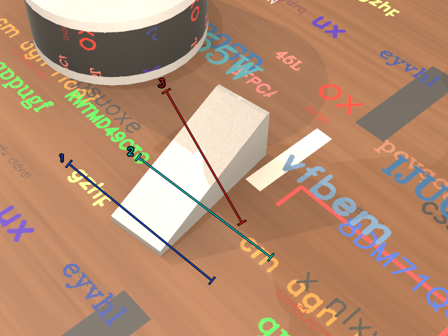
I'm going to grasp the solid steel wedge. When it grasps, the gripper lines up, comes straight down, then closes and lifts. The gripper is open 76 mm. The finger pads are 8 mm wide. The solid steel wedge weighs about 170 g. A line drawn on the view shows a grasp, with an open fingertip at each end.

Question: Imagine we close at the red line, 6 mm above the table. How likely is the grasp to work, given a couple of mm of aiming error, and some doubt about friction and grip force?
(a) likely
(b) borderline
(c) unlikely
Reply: a
